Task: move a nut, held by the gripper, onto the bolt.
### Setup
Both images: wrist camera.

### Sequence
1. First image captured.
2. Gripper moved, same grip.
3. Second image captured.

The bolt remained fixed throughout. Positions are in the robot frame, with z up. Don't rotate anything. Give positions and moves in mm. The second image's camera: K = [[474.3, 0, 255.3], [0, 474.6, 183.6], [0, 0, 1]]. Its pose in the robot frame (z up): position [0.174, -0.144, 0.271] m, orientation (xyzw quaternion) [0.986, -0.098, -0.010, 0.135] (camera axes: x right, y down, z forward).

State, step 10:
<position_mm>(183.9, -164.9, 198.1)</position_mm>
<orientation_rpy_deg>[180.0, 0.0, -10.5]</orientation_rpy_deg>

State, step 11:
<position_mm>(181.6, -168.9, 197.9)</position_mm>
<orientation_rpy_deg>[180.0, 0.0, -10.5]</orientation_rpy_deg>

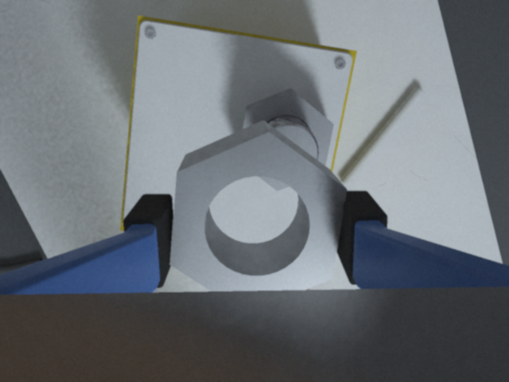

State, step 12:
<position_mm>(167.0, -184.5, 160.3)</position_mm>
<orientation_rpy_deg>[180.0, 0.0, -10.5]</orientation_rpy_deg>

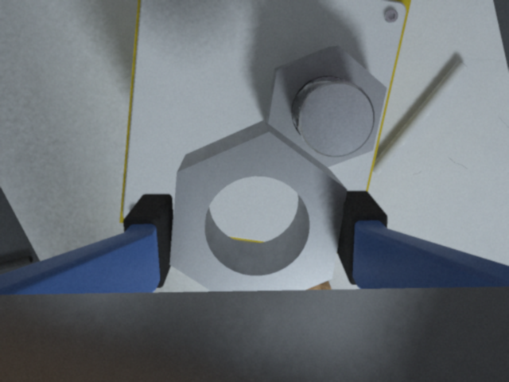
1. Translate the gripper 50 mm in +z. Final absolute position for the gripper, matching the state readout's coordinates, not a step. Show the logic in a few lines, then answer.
Now at (167.0, -184.5, 160.3)
Move by (0.0, 0.0, 50.0)
x: 167.0 + 0.0 = 167.0
y: -184.5 + 0.0 = -184.5
z: 160.3 + 50.0 = 210.3
Answer: (167.0, -184.5, 210.3)

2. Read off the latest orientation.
[180.0, 0.0, -10.5]
